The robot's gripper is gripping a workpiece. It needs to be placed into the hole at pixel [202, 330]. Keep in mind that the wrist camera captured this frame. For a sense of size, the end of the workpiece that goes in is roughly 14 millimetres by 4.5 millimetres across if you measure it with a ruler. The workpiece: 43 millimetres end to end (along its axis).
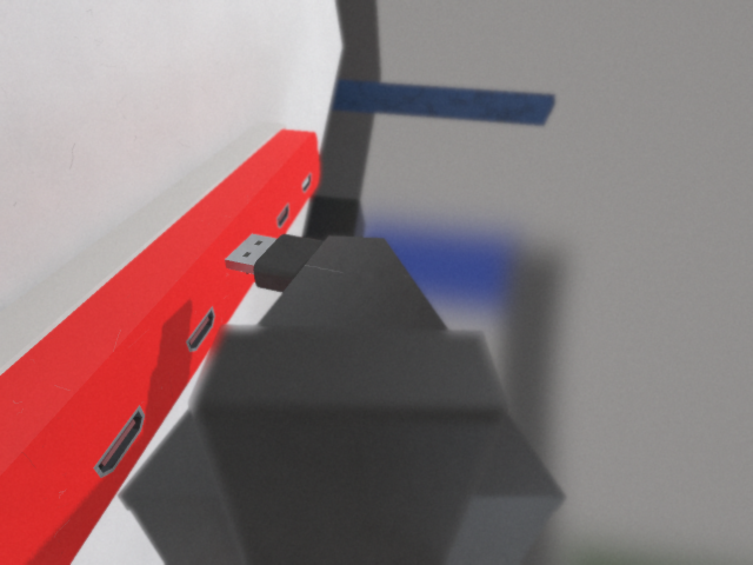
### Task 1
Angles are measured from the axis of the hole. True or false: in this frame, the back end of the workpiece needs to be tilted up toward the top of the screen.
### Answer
True

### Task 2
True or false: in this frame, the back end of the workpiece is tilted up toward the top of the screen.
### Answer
False

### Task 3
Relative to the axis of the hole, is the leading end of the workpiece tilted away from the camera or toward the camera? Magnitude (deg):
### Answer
away, 4°

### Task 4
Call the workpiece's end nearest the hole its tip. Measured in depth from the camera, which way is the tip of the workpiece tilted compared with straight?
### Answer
Away from the camera

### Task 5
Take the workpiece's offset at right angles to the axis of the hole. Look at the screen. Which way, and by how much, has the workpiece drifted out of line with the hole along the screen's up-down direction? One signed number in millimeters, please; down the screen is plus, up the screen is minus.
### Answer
-23.4 mm

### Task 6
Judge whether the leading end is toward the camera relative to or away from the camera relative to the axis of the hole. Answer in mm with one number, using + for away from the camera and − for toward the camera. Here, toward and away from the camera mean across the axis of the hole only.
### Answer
-15.3

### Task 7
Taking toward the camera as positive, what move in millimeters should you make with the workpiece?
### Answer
-15.3 mm

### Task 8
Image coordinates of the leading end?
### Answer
(239, 252)

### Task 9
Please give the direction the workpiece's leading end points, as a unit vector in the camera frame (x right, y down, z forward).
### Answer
[-0.97, -0.19, 0.17]

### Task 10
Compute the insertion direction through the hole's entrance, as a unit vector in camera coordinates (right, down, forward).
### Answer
[-0.99, -0.12, 0.10]

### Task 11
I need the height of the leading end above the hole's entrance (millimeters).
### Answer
15.1 mm

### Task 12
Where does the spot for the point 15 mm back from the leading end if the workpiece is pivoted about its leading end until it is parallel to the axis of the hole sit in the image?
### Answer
(293, 259)
